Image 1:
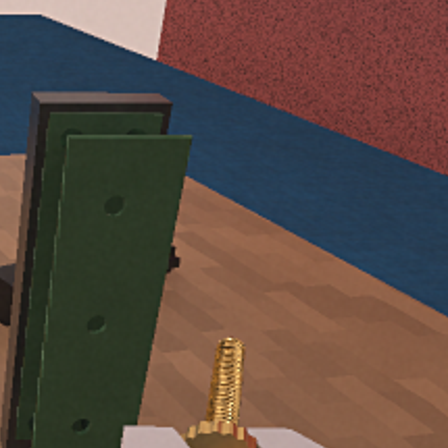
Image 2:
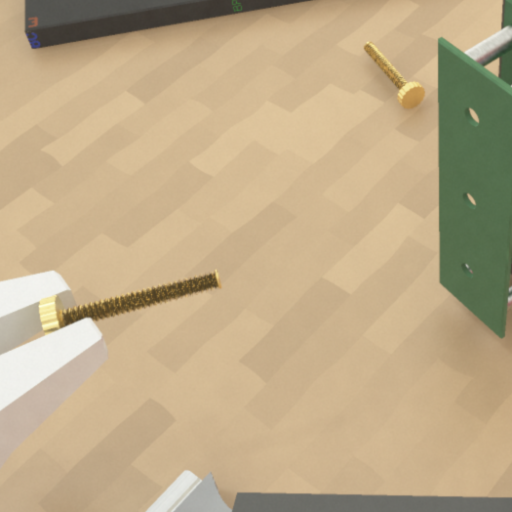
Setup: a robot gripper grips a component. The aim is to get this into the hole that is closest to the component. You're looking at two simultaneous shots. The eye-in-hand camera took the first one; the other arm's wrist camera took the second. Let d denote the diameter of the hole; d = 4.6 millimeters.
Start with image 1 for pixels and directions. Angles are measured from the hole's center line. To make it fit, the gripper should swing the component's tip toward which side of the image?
Left
